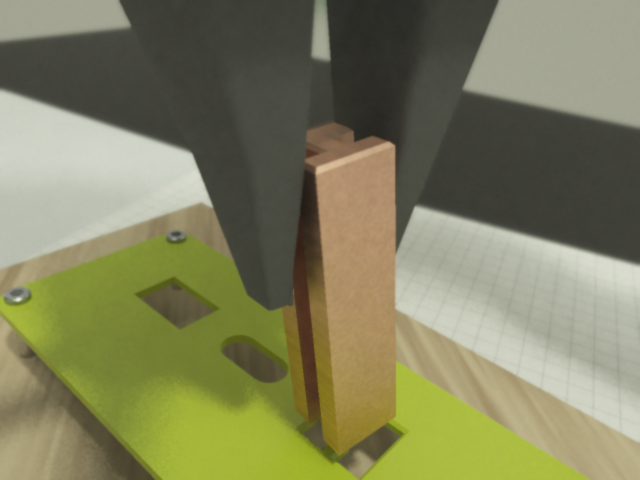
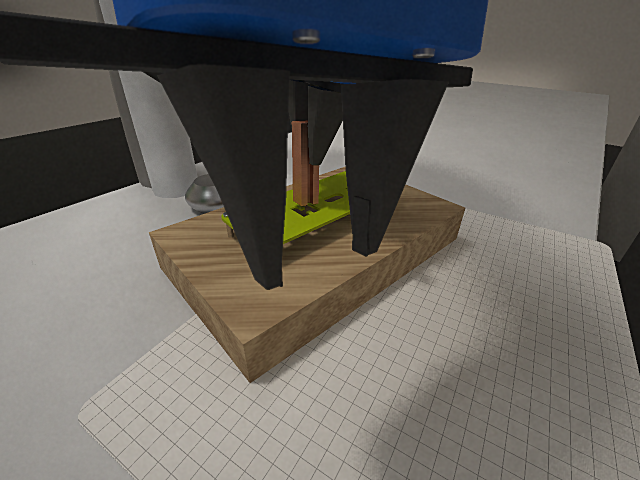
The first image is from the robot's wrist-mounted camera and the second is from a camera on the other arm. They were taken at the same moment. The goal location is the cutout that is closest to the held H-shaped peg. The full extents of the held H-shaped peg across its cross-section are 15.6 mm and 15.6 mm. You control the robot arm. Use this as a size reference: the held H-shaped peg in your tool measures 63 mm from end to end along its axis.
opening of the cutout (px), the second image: (305,208)
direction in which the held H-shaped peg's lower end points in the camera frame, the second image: [-0.02, 0.91, 0.41]
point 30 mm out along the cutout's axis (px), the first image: (371,323)
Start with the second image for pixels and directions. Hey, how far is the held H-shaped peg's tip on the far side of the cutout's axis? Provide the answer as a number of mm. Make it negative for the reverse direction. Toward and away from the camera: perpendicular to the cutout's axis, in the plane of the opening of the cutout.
2
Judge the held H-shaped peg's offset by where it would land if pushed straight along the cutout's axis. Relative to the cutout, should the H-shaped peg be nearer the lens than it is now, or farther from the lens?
Nearer
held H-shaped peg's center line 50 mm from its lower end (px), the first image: (331,213)
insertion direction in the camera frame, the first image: [-0.09, 0.87, 0.49]
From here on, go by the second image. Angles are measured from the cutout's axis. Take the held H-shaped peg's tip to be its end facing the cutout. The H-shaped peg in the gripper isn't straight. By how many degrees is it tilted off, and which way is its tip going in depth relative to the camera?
10°, tip toward the camera
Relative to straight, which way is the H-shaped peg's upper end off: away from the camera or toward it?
Its upper end is off away from the camera.
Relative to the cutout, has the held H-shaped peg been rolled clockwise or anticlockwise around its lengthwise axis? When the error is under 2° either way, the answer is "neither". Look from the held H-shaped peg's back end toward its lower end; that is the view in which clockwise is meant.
clockwise
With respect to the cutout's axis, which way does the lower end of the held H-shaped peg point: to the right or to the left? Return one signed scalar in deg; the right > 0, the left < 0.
-1
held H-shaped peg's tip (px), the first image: (345,415)
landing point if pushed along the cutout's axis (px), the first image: (342,430)
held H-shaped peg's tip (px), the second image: (305,202)
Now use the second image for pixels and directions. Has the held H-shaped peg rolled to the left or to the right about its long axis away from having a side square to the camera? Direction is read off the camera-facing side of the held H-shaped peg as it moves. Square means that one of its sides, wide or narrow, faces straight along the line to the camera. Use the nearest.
right
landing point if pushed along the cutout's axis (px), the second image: (305,207)
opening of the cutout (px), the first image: (352,430)
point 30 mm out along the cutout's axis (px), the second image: (305,174)
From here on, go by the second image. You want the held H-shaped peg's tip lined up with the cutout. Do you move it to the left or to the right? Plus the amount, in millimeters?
0 mm
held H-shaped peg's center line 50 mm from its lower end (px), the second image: (305,139)
